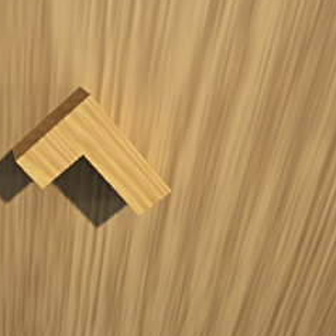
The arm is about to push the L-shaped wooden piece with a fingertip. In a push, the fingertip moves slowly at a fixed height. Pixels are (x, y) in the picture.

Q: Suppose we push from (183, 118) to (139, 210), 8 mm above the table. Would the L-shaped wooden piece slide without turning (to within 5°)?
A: No
